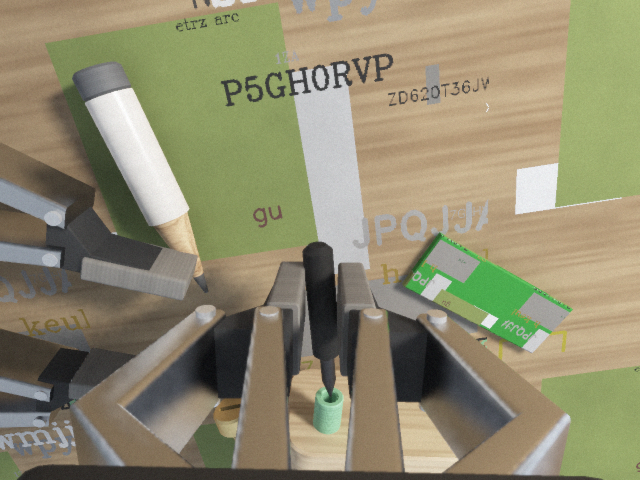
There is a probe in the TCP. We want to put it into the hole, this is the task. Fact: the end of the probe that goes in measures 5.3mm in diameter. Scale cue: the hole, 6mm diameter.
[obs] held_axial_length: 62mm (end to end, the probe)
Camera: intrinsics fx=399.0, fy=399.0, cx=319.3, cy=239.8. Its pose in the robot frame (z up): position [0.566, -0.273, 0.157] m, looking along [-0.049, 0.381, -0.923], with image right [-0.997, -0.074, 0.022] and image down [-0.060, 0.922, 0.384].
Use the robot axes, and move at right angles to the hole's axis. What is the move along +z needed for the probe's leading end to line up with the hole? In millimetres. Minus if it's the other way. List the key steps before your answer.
Move right ≈ -0.3 mm, along [-0.99, 0.00, 0.13]
Move farther from the camera ≈ 1.9 mm, along [-0.13, 0.00, -0.99]
z: -0.3 × 0.13 + 1.9 × -0.99 = -1.9 mm
Final answer: -1.9
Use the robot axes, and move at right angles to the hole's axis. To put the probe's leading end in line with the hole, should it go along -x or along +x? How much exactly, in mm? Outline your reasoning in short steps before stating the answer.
Move right ≈ -0.3 mm, along [-0.99, 0.00, 0.13]
Move farther from the camera ≈ 1.9 mm, along [-0.13, 0.00, -0.99]
x: -0.3 × -0.99 + 1.9 × -0.13 = 0.0 mm
Final answer: 0.0 mm
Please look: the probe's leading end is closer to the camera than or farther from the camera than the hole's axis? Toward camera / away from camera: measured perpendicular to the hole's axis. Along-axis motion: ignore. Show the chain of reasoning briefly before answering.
Leading end at (330, 396), hole at (329, 395)
Gap along the axis ≈ 1.6 mm
Pushed straight in, it lands at (330, 399)
Its miss has a component of 3.7 px closer to the camera
Scale that way ≈ 1.93 px/mm
Offset = 3.7 / 1.93 = 1.9 mm
Final answer: Closer
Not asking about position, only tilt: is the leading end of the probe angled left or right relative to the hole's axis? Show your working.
Leading end at (330, 396)
50 mm back along its center line: (319, 278)
If it were straight, that would be at (343, 280)
The difference has a component of 23.4 px left
At about 2.99 px/mm, that's 23.4 / 2.99 = 7.8 mm
Its back end leans asin(7.8 / 50) = 9° that way, so its leading end points right
Final answer: Right
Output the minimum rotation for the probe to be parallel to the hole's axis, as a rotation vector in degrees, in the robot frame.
[-2, 0, -9]
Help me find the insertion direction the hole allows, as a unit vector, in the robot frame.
[0.00, 1.00, 0.00]
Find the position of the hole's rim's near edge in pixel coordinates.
(328, 401)
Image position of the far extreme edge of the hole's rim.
(330, 390)
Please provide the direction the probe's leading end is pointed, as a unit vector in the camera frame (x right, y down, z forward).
[0.08, 0.93, 0.35]
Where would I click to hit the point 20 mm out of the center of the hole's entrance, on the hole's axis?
(334, 353)
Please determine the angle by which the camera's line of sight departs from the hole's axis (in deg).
47°
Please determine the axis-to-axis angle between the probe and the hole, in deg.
9°
